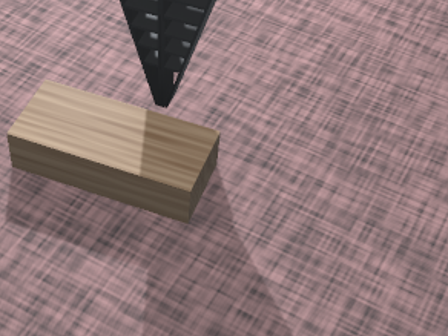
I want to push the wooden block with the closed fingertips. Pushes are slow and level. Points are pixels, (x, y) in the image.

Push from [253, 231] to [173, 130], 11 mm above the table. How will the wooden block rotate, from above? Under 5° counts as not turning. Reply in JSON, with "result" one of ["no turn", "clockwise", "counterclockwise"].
{"result": "counterclockwise"}
